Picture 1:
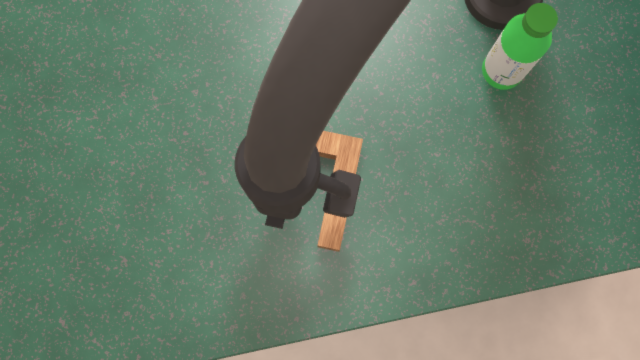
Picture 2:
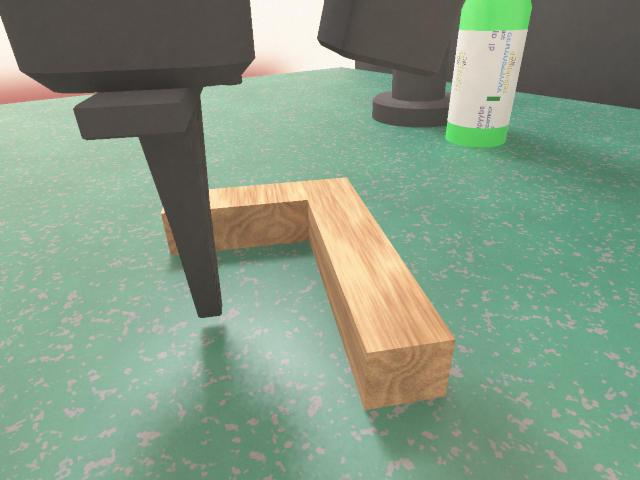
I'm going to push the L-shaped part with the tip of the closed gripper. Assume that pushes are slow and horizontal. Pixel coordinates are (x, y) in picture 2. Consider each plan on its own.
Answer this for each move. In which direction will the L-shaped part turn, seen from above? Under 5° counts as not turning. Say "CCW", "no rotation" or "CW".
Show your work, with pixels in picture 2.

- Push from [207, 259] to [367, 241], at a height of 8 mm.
Center of mass: [307, 242]
The line of the push goes through the center of mass.
That leaves almost no lever to turn it.
Answer: no rotation

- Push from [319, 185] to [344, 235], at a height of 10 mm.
Center of mass: [307, 242]
Looking along the push, its line passes 17 mm left of the center of mass.
Pushing on the left turns it clockwise.
Answer: CW

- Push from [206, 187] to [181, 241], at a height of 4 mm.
Center of mass: [307, 242]
Looking along the push, its line passes 59 mm right of the center of mass.
Pushing on the right turns it counterclockwise.
Answer: CCW
